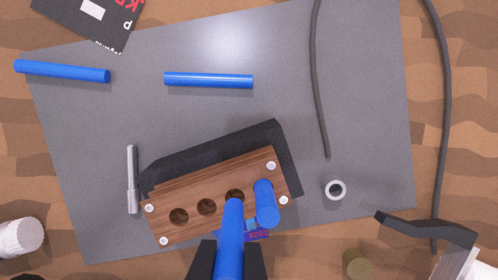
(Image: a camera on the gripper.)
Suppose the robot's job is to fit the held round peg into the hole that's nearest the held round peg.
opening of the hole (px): [234, 198]
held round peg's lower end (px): [234, 207]
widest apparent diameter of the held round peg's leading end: 20 px
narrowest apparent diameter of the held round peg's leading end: 18 px
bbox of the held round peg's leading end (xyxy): [224, 197, 243, 216]
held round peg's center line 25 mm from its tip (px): [232, 225]
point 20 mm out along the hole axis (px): [233, 210]
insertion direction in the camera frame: [-0.01, -0.18, 0.98]
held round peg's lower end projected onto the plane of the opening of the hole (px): [234, 197]
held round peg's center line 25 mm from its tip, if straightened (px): [232, 225]
